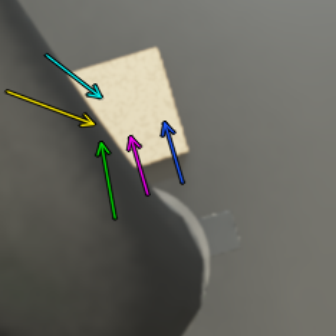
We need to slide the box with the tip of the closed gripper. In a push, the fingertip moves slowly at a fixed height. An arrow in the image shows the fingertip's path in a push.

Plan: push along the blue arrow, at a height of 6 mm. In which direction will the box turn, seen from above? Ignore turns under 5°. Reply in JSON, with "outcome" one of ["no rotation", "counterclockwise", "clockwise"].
{"outcome": "counterclockwise"}
